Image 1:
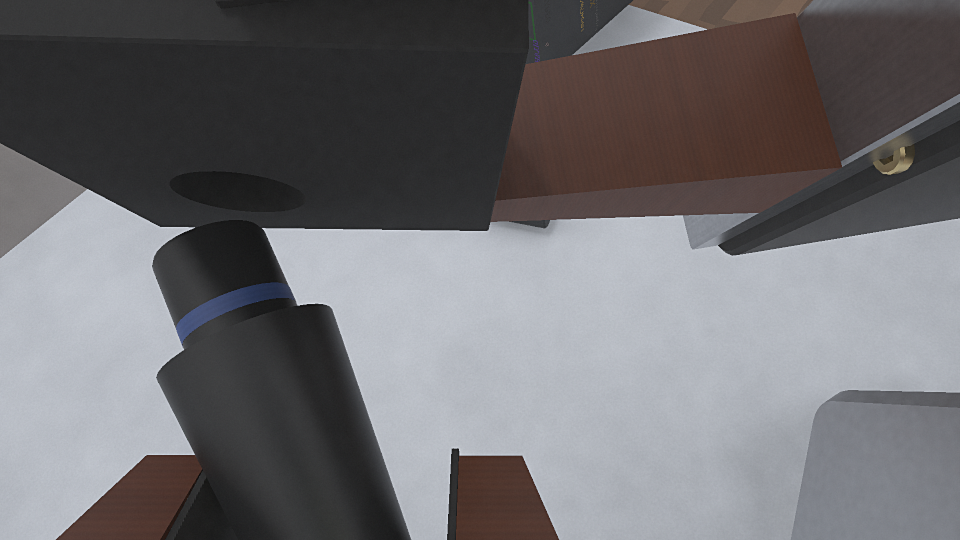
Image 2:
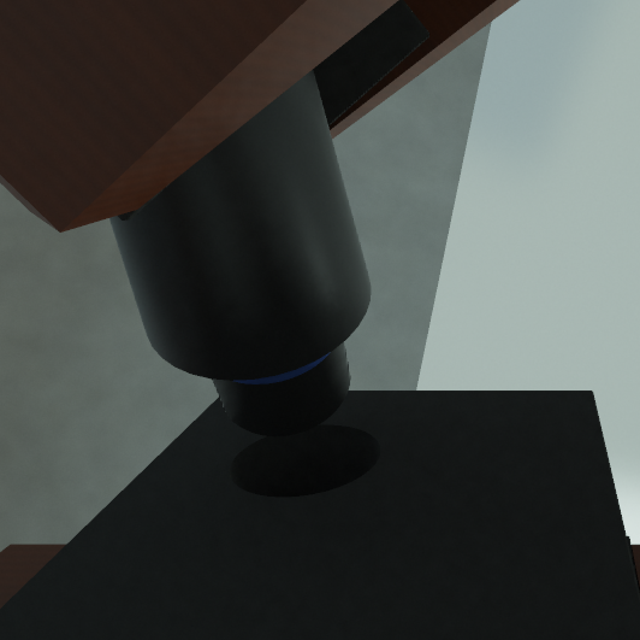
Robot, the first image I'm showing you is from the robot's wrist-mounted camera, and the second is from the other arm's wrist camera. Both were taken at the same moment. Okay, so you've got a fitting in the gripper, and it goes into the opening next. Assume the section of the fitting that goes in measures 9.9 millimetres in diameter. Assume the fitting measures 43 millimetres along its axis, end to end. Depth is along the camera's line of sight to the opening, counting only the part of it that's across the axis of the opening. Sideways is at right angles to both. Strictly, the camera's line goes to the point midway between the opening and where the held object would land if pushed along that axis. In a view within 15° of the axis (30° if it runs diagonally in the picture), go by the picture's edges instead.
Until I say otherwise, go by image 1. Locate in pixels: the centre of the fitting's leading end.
[209, 247]
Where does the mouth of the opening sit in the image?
[240, 193]
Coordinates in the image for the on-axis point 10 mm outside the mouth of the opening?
[231, 305]
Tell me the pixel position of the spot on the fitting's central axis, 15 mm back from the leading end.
[272, 397]
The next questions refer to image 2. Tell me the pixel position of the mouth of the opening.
[307, 457]
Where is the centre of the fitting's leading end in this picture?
[288, 388]
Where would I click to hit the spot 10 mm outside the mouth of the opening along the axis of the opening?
[294, 336]
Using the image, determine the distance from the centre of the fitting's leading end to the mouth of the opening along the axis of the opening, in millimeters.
4
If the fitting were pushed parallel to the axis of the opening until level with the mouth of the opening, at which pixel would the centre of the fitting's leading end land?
[294, 438]
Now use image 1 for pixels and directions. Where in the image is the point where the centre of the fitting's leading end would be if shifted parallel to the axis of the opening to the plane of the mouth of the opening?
[214, 200]
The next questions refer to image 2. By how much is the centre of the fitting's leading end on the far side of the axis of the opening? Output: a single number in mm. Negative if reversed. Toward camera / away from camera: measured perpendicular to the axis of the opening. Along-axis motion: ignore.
4
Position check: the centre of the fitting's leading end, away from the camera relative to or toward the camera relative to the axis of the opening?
Away
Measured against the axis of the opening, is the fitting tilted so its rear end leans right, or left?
Left
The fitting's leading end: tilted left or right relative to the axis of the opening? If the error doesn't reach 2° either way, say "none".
Right
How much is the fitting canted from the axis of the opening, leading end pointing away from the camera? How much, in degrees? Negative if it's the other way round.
27
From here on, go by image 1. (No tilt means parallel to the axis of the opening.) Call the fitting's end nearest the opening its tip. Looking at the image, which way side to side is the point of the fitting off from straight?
Left
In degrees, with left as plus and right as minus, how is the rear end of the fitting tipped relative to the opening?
-24°
